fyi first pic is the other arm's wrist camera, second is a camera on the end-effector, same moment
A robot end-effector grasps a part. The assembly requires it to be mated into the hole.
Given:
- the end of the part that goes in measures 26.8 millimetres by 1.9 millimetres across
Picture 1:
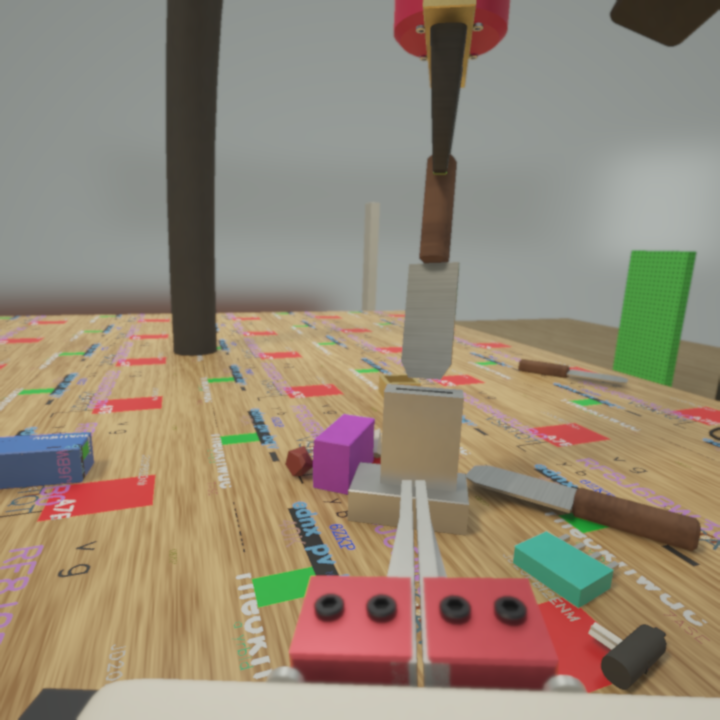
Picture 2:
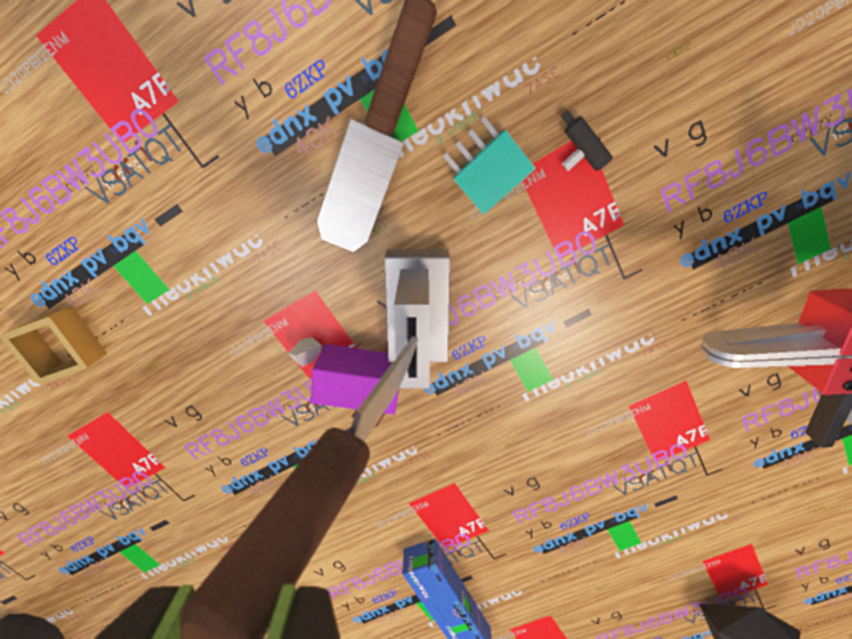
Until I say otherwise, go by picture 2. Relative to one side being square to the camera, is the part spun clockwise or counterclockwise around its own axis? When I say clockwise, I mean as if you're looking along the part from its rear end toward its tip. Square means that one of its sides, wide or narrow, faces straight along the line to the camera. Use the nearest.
Counterclockwise
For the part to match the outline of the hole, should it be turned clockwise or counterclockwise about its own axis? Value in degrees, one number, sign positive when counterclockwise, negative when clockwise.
19
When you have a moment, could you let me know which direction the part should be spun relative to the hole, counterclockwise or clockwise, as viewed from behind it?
Counterclockwise
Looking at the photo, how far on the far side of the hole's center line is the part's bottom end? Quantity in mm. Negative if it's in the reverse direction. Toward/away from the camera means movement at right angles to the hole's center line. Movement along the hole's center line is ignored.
0
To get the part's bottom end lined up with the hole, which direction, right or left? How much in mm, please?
0 mm
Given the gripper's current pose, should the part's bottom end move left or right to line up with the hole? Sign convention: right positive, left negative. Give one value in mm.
0
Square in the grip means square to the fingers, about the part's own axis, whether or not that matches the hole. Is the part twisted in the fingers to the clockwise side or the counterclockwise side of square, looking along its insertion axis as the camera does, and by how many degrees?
the clockwise side, 19 degrees
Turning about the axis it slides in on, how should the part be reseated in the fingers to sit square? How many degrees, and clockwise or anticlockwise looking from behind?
19 degrees anticlockwise
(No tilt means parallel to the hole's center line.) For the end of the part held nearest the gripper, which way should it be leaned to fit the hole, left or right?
right
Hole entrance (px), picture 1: (424, 390)
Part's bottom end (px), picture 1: (424, 378)
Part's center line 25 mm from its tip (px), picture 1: (428, 330)
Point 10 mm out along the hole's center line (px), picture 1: (425, 371)
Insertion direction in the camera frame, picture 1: [-0.03, 0.97, 0.23]
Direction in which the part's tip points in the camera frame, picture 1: [-0.09, 0.99, -0.05]
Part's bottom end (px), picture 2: (411, 355)
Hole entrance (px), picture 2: (412, 348)
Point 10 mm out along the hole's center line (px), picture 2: (411, 359)
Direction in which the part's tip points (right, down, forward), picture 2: [0.28, -0.37, 0.89]
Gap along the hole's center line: 6 mm
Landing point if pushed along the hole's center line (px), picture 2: (411, 348)
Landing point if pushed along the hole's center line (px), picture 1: (423, 390)
